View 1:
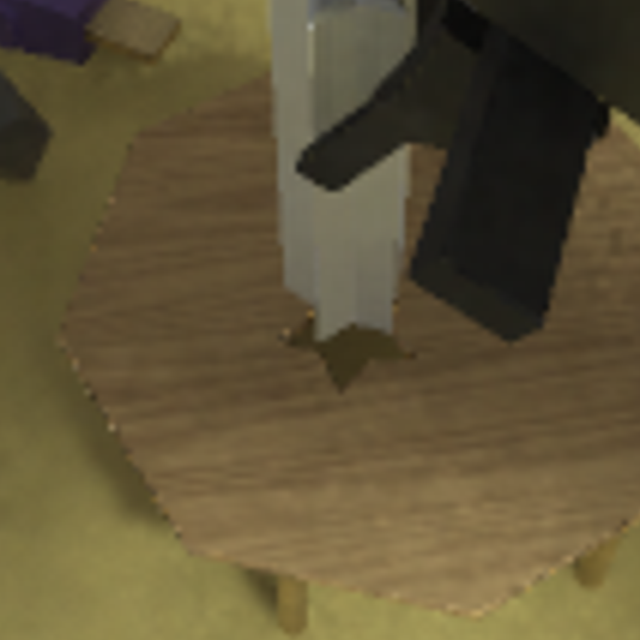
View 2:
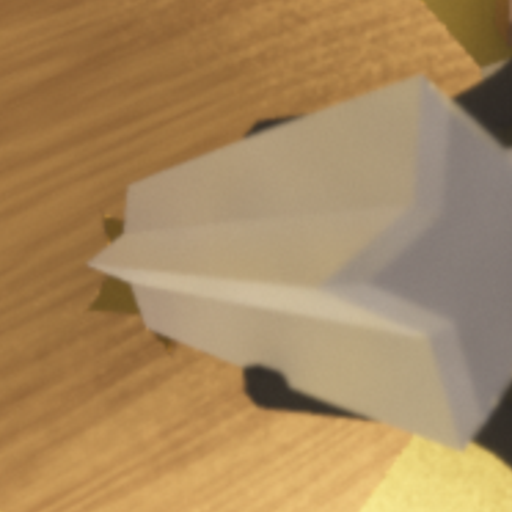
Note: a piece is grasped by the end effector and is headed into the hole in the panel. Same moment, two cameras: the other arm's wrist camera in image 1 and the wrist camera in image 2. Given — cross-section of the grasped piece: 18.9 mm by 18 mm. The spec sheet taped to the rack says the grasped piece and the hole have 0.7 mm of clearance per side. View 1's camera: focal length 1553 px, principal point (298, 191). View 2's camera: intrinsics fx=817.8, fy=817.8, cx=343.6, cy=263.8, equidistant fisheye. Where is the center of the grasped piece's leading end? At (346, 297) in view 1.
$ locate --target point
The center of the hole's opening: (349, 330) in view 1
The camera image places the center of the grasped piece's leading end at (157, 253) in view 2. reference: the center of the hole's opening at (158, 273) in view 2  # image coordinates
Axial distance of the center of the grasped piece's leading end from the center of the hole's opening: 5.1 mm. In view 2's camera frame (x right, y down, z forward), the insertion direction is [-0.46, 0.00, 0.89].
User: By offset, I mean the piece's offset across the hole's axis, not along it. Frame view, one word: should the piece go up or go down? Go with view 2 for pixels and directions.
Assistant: down
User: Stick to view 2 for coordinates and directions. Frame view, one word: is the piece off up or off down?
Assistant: up
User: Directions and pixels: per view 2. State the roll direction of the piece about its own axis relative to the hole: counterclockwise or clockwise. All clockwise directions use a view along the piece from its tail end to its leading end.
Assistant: Clockwise
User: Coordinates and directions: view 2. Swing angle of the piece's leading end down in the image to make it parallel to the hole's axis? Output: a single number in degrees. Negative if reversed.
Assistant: 1
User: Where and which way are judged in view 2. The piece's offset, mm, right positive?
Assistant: -1.5 mm
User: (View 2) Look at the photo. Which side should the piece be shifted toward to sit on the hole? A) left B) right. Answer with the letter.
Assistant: B
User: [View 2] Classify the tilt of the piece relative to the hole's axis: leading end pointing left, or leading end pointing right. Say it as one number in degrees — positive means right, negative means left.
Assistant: 1
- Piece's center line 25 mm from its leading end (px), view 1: (346, 207)
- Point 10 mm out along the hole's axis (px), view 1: (351, 297)
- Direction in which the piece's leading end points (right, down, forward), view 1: [0.02, 0.59, 0.81]
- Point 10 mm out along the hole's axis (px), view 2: (177, 274)
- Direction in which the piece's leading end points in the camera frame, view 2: [-0.44, -0.02, 0.90]
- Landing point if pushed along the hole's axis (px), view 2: (148, 254)
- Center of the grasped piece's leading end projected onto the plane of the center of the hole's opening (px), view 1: (345, 314)
